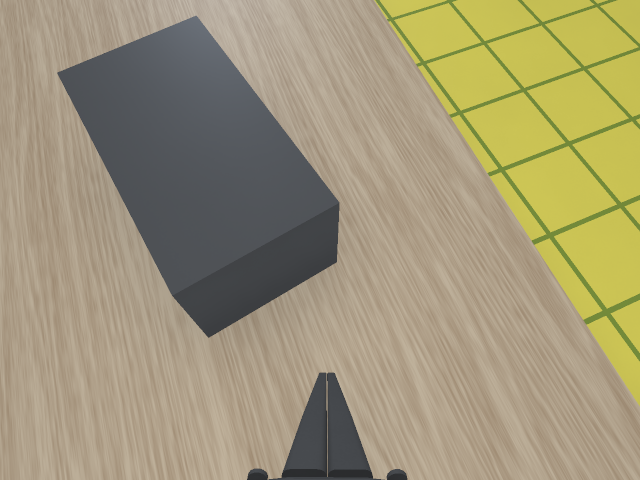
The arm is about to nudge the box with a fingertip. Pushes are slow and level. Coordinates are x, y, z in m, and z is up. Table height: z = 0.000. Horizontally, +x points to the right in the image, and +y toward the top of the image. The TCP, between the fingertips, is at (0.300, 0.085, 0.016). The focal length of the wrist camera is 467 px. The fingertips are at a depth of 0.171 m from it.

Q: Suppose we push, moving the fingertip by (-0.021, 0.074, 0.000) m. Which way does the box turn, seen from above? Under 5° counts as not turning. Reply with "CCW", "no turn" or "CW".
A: CCW

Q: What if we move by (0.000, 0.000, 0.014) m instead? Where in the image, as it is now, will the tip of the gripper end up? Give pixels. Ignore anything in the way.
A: (326, 370)

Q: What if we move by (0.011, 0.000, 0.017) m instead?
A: (360, 368)
